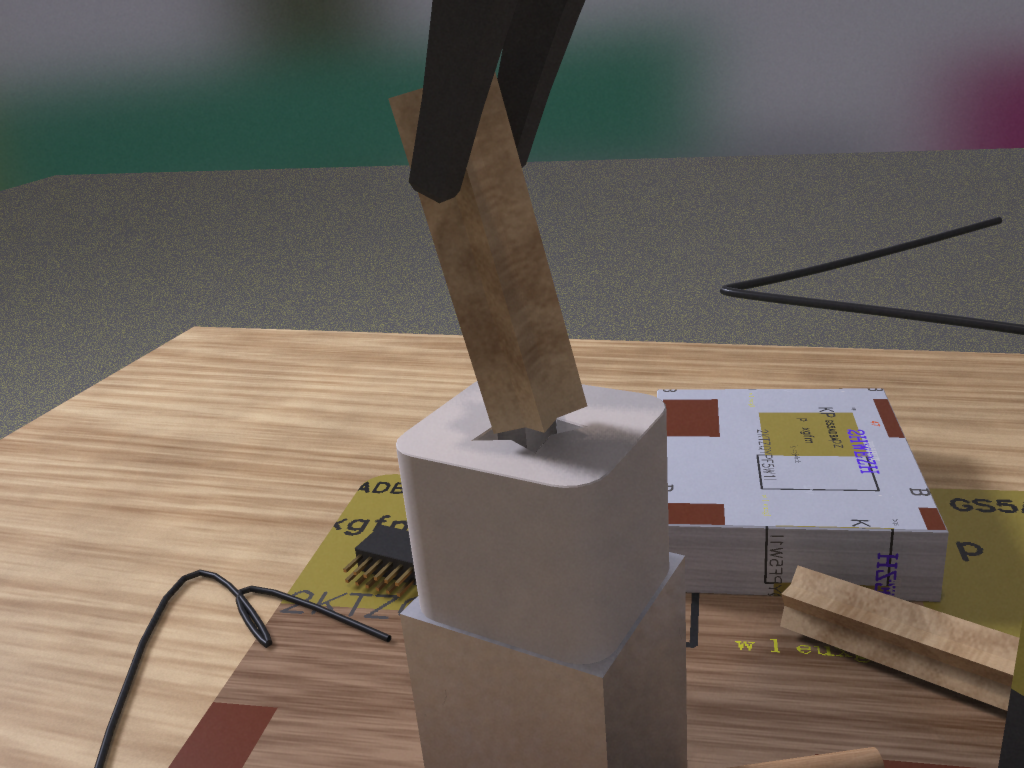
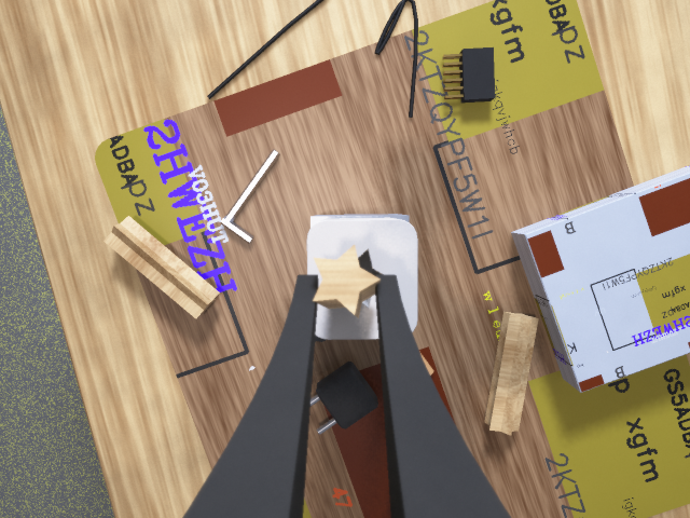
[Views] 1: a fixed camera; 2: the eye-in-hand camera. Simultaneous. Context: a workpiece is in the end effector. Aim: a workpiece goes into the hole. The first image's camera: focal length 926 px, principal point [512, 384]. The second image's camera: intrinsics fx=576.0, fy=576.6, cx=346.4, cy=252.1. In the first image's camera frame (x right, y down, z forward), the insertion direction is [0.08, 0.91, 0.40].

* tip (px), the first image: [539, 414]
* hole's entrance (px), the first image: [527, 425]
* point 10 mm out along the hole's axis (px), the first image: [524, 387]
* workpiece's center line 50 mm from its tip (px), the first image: [477, 205]
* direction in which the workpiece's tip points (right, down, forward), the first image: [0.27, 0.91, 0.31]
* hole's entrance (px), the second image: [358, 279]
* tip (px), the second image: [350, 293]
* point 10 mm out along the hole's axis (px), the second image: [359, 281]
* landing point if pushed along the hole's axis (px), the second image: [350, 291]
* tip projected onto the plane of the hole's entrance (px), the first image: [540, 436]

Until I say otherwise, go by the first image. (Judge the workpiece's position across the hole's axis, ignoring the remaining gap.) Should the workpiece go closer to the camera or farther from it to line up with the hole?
Farther

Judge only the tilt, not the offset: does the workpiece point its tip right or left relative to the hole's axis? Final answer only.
right

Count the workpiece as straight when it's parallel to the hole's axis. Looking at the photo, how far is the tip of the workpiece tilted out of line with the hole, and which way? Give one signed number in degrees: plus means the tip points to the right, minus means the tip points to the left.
11°

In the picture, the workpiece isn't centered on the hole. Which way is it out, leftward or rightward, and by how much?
Rightward, 2.9 mm

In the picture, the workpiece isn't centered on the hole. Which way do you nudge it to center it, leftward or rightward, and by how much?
Leftward, 2.9 mm

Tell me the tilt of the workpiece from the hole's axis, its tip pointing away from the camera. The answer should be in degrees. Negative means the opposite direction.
-4
